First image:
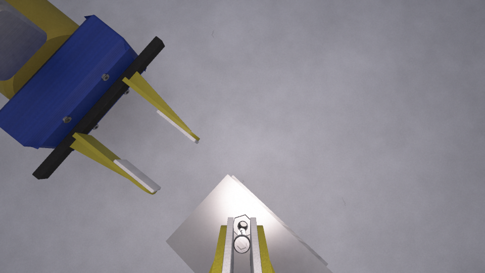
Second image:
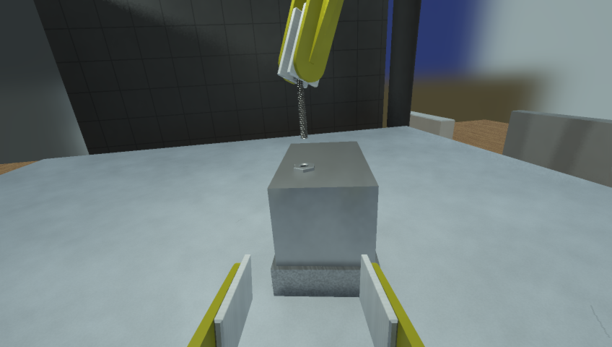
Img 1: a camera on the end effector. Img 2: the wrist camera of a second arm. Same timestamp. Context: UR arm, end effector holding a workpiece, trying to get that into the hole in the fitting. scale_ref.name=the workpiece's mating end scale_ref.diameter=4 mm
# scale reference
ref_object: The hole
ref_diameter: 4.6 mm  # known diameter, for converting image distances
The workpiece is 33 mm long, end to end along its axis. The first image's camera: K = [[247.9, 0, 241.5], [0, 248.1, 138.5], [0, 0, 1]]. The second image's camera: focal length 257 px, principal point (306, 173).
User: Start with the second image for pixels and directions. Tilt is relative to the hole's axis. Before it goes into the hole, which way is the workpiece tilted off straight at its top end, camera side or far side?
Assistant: Far side
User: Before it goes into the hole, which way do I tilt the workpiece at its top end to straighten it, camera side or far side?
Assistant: Camera side
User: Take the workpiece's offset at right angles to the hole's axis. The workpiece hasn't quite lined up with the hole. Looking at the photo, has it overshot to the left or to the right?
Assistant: It has overshot to the right.
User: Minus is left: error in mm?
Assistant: 1.1 mm
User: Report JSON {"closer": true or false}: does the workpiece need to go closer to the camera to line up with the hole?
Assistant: {"closer": true}
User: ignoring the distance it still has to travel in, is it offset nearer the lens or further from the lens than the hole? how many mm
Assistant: further from the lens, 0.9 mm
